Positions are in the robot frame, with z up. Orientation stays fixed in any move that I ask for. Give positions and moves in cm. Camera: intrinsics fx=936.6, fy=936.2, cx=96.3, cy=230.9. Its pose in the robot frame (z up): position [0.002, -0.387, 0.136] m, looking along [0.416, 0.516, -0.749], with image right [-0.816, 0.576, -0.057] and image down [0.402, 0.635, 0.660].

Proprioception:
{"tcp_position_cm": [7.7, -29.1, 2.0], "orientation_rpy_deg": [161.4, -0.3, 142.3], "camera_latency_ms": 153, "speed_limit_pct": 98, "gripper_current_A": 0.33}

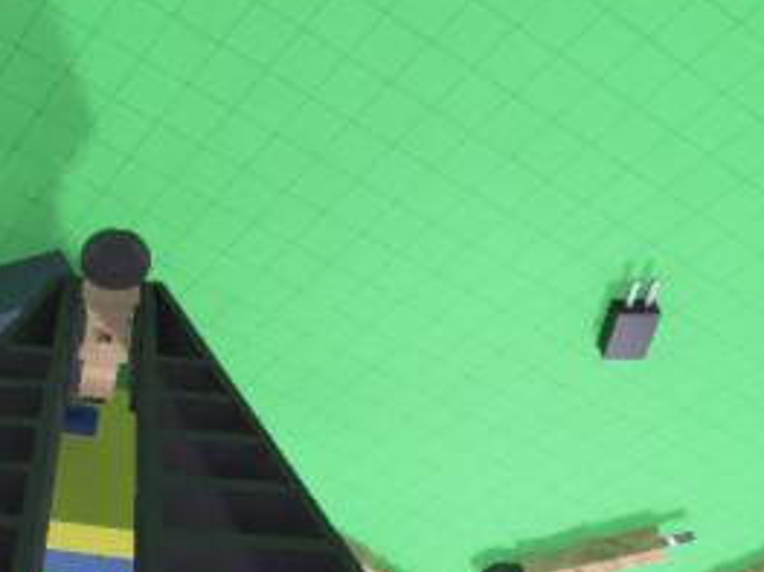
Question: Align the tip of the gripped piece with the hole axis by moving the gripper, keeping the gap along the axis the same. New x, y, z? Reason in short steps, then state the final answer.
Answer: Now at [7.7, -29.1, 2.0]
Move by [0.2, -0.2, 0.1]
x: 7.7 + 0.2 = 7.9
y: -29.1 - 0.2 = -29.3
z: 2.0 + 0.1 = 2.1
Final answer: [7.9, -29.3, 2.1]
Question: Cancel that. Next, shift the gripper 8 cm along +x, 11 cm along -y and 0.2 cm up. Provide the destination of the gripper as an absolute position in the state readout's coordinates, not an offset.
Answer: [15.7, -40.1, 2.2]
